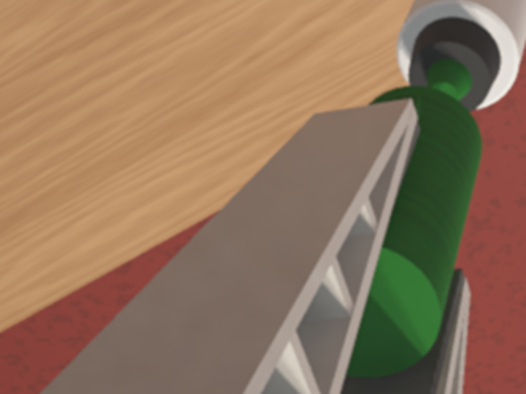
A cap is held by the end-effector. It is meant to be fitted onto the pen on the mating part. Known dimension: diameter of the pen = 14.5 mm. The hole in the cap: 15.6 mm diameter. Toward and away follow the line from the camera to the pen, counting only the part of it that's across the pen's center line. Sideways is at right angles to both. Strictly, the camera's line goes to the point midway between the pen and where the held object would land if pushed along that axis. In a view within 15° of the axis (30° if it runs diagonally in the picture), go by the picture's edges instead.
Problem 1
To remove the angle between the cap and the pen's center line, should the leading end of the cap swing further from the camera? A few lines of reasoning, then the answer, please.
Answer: If it were straight, the cap would be seen about 31° from end-on
It's seen about 27° from end-on
Its back end leans 31 - 27 = 4° nearer to the camera, so its leading end points further from the camera
=> no
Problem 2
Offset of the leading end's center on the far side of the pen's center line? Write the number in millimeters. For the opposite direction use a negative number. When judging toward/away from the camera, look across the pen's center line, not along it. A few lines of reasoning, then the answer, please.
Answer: Leading end at (419, 142), pen at (443, 94)
Gap along the axis ≈ 13.4 mm
Pushed straight on, it lands at (434, 101)
Its miss has a component of 9.4 px further from the camera
Scale that way ≈ 5.62 px/mm
Offset = 9.4 / 5.62 = 1.7 mm
=> 1.7
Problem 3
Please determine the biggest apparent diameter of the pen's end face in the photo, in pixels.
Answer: 28 px
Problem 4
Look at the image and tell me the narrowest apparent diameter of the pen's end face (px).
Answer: 24 px
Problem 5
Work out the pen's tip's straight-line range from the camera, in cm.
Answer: 21.7 cm
